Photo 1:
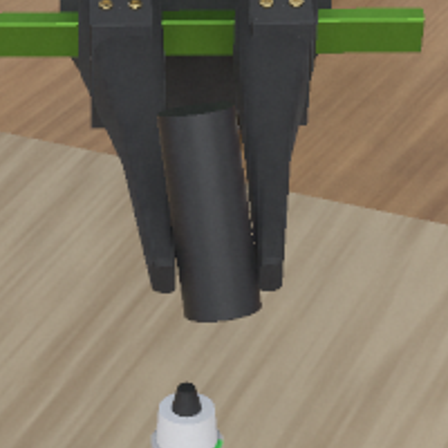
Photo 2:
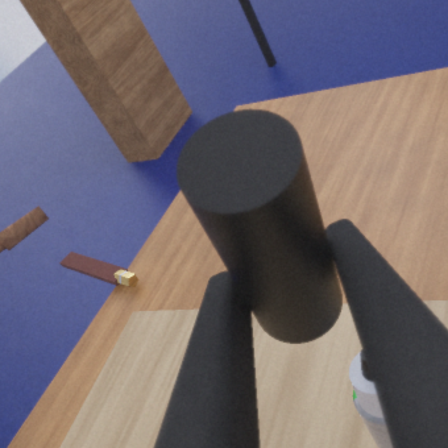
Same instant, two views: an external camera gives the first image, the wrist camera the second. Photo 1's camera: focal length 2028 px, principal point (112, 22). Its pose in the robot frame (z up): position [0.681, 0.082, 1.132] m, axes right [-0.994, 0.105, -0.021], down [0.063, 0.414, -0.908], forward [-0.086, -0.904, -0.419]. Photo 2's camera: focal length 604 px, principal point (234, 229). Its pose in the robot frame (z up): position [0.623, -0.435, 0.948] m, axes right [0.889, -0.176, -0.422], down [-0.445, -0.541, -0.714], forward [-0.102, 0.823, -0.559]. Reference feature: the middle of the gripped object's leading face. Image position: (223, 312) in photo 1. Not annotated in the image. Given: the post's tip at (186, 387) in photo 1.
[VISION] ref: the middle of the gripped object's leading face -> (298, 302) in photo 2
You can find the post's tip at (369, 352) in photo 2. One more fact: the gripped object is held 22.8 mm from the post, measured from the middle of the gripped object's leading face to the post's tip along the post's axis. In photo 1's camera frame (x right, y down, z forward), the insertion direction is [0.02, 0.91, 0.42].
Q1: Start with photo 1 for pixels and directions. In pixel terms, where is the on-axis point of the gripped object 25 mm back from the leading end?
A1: (209, 213)

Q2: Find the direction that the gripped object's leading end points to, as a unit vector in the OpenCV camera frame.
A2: [0.14, 0.99, 0.09]

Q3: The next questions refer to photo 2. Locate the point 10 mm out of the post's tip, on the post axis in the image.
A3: (356, 326)

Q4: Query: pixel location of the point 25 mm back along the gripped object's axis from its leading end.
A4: (274, 245)

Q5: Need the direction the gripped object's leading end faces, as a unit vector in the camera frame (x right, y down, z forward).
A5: [0.26, 0.52, 0.82]

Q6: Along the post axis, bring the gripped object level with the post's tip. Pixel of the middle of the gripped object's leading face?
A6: (332, 363)

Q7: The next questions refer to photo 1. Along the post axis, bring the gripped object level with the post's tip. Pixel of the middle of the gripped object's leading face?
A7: (223, 389)

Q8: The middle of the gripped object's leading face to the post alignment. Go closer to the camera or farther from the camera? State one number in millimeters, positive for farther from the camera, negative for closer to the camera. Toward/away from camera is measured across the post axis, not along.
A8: 0.5

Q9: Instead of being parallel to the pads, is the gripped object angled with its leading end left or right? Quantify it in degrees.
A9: 7 degrees right

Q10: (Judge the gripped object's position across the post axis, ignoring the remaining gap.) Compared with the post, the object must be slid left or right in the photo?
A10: Left

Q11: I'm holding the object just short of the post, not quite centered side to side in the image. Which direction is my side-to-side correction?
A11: Leftward.

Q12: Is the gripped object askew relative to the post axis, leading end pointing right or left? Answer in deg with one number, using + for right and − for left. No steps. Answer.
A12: 7

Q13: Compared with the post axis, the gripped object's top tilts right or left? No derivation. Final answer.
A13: Left

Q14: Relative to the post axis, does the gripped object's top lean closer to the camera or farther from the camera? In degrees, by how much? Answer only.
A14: 19 degrees farther

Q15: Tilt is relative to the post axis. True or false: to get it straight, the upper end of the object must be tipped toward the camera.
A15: True

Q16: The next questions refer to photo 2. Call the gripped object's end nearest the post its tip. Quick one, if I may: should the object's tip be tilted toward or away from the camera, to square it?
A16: Toward

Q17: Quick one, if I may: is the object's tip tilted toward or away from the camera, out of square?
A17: Away
